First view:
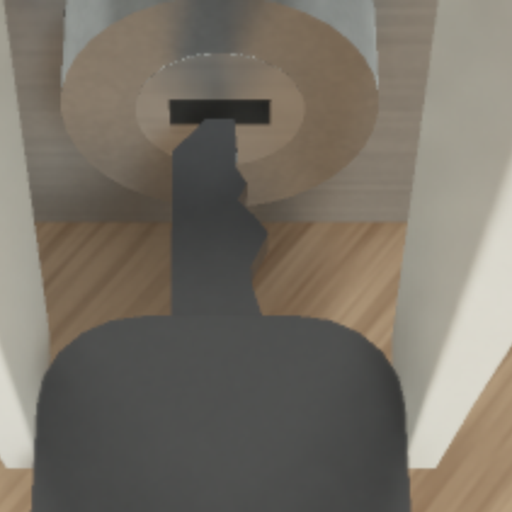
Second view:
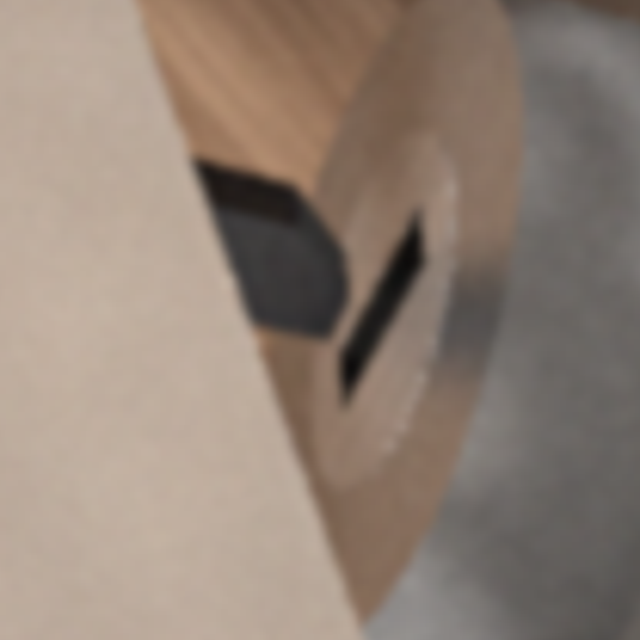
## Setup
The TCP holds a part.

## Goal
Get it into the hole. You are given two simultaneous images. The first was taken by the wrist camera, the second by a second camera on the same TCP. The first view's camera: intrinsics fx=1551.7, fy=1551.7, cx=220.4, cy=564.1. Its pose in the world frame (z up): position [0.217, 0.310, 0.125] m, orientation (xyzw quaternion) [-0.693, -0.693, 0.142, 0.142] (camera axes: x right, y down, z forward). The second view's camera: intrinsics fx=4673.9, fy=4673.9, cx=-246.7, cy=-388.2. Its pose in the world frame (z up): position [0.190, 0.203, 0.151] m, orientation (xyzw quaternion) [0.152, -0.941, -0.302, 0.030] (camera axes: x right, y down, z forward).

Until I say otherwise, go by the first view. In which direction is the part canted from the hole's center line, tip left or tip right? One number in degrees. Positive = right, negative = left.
-0.1
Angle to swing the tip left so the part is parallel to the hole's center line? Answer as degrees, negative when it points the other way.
-0.1
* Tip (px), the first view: (220, 129)
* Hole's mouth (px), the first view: (219, 111)
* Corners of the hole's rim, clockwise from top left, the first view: (168, 98), (271, 98), (270, 124), (169, 124)
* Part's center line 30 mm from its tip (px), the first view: (221, 472)
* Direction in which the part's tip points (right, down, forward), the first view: [0.00, -0.92, 0.39]
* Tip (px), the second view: (338, 297)
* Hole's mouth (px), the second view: (382, 309)
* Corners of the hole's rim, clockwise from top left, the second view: (421, 202), (428, 262), (344, 414), (338, 353)
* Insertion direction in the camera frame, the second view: [0.95, 0.27, 0.15]
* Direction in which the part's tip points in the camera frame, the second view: [0.95, 0.27, 0.15]
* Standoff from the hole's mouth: 1.7 mm
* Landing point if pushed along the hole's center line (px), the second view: (382, 309)
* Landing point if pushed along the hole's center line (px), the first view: (220, 111)
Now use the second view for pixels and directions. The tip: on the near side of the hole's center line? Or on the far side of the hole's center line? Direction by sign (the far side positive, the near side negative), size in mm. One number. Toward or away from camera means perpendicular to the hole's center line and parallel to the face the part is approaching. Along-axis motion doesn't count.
0.0
